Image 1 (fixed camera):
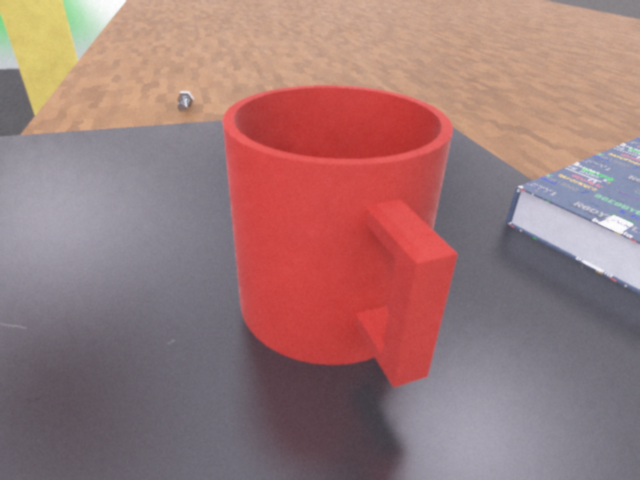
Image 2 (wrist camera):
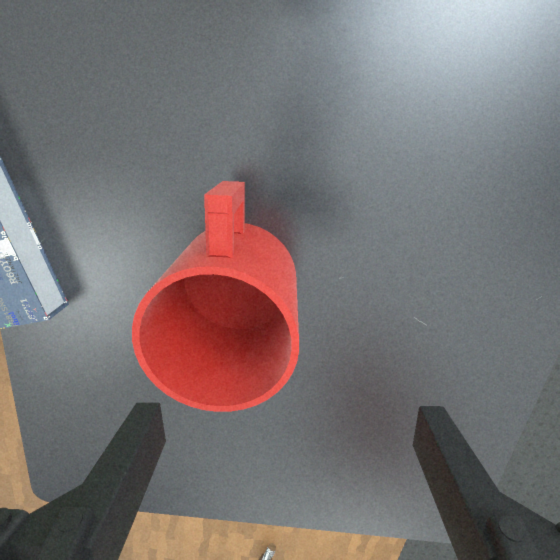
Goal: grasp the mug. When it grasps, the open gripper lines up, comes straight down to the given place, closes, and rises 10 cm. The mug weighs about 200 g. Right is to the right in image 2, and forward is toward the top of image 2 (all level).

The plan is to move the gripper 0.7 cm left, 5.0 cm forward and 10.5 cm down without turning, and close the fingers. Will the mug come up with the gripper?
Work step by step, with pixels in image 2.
Open fingertips: (201, 200) and (350, 200)
Their height above the table: 3.4 cm
Way in: clear.
The fingers overlap it by 3.5 cm from their tips.
Width at the pads: 1.6 cm
Once gripped, the pads press on it head-on.
Weight: about 200 g
Center of mass: (230, 292), 5.4 cm horizontally from the middle of where it's gripped
The pads can hold that.
Answer: Yes

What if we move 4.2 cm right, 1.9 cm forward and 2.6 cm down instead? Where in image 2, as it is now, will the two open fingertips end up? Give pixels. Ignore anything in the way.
(299, 330) and (522, 332)
